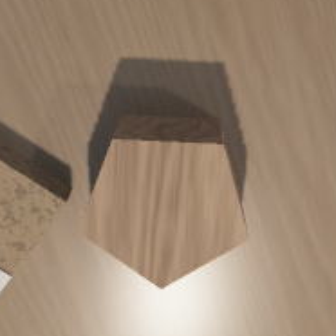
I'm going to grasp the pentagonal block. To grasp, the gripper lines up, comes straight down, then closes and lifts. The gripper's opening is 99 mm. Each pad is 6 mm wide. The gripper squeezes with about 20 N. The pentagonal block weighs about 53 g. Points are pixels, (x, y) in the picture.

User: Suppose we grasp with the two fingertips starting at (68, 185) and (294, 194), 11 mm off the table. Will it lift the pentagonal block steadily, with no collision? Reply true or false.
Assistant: true
